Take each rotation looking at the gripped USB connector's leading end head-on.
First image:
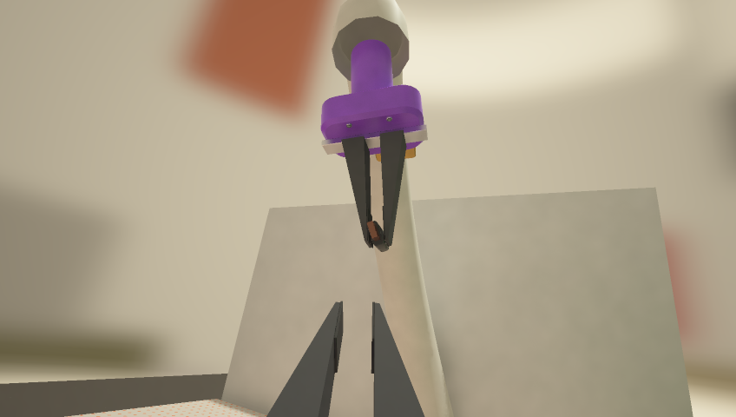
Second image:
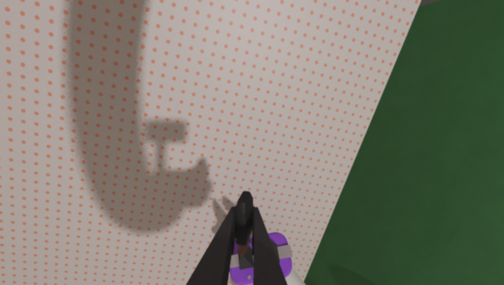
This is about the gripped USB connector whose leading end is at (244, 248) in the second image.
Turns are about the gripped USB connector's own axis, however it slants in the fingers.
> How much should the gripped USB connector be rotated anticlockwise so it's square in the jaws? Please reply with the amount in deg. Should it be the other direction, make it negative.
-15.3
